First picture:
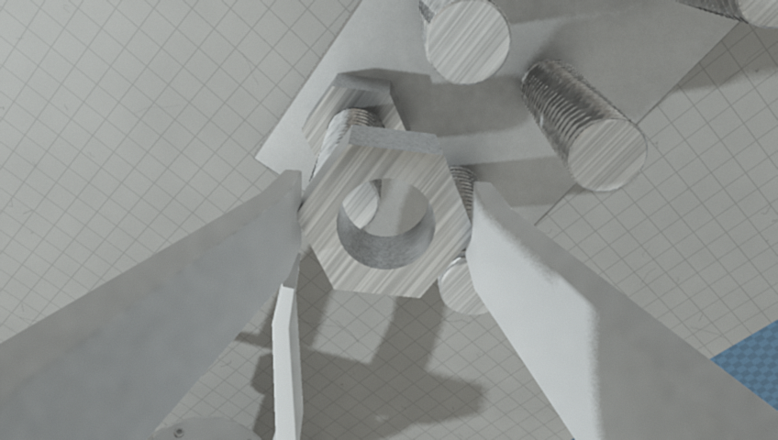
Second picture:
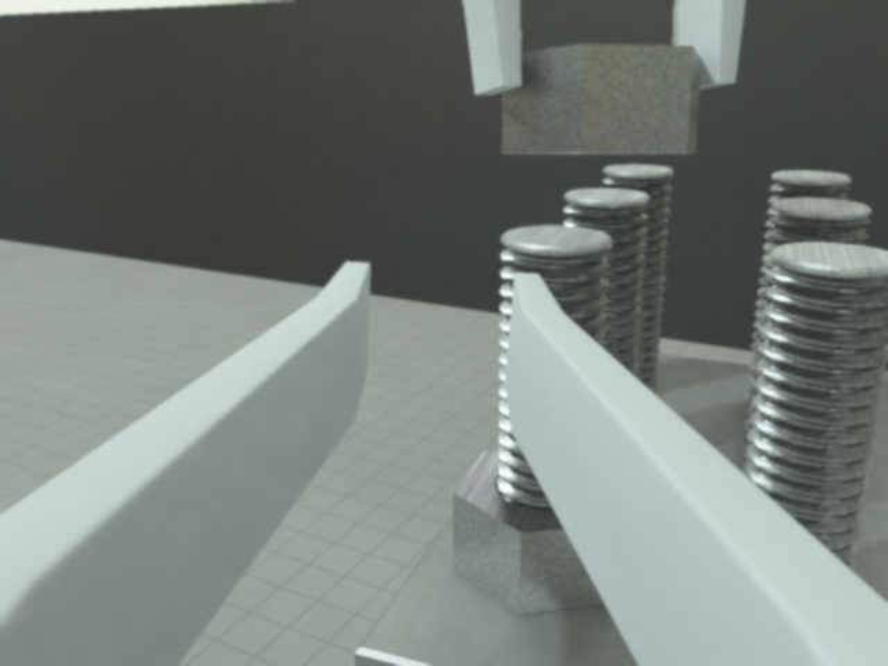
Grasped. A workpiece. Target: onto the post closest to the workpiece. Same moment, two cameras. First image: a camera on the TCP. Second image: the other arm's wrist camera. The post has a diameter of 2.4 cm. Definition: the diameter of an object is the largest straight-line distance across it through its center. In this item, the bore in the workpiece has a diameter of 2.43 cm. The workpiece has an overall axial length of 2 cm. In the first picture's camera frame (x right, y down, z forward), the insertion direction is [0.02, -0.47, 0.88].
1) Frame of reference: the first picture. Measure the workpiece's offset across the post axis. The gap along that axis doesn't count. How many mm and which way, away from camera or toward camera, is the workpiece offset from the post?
11.4 mm toward the camera.

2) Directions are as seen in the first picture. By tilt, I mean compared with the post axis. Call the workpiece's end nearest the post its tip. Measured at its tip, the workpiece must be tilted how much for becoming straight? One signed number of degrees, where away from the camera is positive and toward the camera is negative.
-6°

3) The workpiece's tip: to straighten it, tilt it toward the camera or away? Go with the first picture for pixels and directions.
Toward, by 6°.

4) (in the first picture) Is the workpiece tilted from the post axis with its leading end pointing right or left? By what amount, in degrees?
1° left

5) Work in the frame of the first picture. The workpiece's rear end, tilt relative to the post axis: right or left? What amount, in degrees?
1° right

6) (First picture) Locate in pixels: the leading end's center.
(385, 196)

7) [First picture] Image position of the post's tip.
(342, 201)

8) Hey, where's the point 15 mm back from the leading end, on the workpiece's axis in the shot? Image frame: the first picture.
(385, 217)

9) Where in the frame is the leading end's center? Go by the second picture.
(600, 153)

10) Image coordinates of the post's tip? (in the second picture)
(556, 235)

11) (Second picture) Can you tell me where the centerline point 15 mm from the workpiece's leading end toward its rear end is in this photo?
(603, 82)

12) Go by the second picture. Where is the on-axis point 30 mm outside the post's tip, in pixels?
(561, 86)

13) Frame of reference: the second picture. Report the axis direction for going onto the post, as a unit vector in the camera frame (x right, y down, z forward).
[0.01, 0.95, 0.31]

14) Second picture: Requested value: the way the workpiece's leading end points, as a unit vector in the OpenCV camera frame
[0.00, 0.98, 0.21]

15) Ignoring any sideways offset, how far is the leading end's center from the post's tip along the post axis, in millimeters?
15.4 mm

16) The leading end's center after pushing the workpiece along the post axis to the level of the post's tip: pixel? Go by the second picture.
(596, 223)

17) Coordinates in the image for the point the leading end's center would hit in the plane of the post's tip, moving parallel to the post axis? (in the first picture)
(387, 174)
